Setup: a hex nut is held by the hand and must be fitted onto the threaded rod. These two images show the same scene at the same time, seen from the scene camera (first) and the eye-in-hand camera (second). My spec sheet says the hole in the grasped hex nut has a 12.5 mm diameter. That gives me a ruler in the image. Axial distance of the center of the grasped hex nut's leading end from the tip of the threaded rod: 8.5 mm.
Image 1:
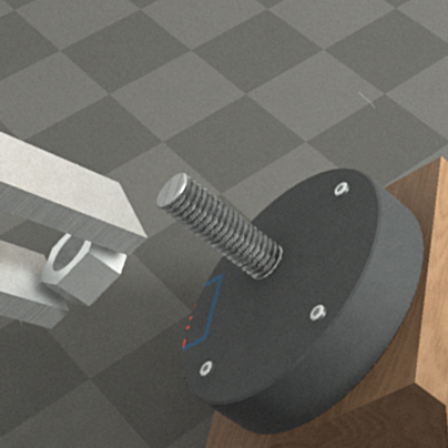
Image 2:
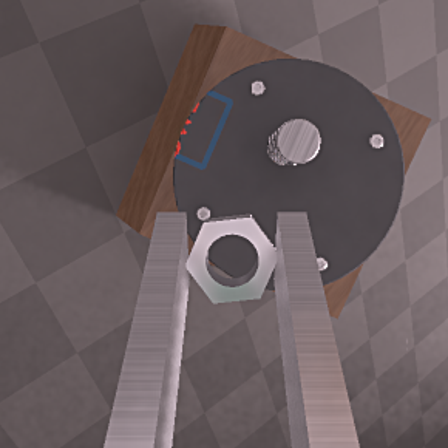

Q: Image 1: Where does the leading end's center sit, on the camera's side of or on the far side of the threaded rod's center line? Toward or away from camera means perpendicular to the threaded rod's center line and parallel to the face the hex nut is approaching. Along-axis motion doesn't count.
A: Camera's side
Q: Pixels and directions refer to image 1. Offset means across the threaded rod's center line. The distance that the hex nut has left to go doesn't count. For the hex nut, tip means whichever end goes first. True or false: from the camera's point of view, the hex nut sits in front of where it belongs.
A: True
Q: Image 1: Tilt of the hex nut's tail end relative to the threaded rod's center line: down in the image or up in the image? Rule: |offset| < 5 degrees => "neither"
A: neither
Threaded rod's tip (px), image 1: (170, 189)
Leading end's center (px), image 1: (102, 272)
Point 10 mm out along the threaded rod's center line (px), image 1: (142, 168)
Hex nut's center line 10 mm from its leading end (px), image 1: (70, 250)
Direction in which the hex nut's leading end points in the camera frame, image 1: [0.63, 0.58, 0.52]
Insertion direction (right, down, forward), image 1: [0.63, 0.58, 0.52]
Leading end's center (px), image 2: (232, 254)
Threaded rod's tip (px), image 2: (298, 141)
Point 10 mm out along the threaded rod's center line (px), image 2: (303, 139)
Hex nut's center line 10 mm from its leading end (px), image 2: (232, 260)
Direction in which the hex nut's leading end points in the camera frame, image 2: [0.00, -0.11, 0.99]
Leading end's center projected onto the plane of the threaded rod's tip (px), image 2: (232, 249)
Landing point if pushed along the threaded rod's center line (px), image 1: (128, 289)
